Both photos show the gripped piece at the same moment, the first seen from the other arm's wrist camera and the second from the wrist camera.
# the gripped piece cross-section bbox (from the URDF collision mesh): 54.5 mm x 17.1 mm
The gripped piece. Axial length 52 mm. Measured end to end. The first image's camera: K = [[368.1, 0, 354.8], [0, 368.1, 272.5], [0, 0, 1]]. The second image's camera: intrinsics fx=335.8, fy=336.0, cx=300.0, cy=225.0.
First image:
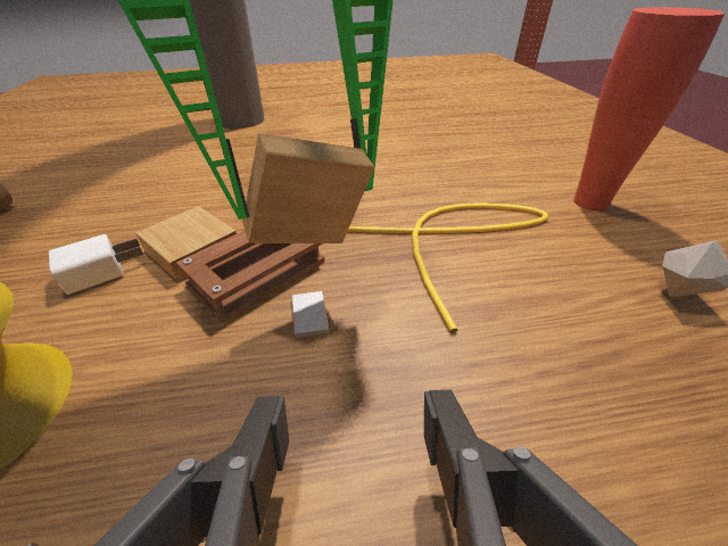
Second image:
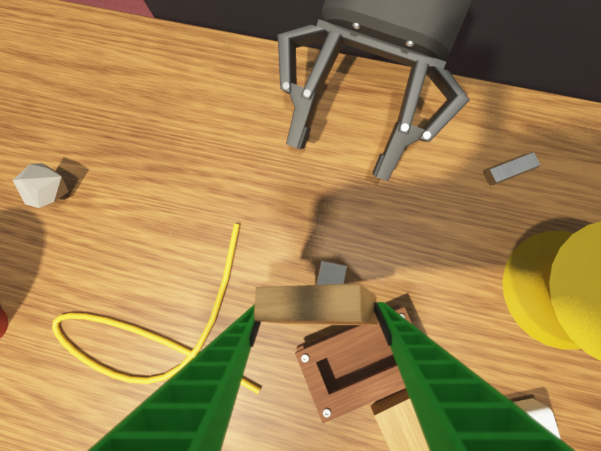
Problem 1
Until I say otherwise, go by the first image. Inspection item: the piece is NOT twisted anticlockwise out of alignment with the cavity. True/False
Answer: True
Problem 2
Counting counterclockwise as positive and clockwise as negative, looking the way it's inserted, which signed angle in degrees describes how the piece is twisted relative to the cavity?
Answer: -22°
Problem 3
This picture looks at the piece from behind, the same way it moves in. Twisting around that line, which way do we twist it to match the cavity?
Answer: Counterclockwise.
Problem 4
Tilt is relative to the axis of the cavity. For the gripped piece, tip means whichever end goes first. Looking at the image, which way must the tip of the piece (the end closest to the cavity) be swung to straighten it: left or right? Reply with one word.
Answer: right
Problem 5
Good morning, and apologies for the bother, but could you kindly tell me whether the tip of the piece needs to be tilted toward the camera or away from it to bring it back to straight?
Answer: Toward
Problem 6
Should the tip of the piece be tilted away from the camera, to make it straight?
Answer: No
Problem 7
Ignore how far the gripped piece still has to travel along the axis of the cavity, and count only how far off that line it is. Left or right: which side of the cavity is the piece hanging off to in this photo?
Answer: right
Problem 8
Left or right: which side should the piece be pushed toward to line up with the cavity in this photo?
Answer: left
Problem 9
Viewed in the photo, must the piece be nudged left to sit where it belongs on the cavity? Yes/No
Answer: Yes
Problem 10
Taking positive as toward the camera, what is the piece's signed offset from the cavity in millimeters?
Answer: +35.1 mm
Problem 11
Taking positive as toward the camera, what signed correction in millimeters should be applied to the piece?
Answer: -35.1 mm
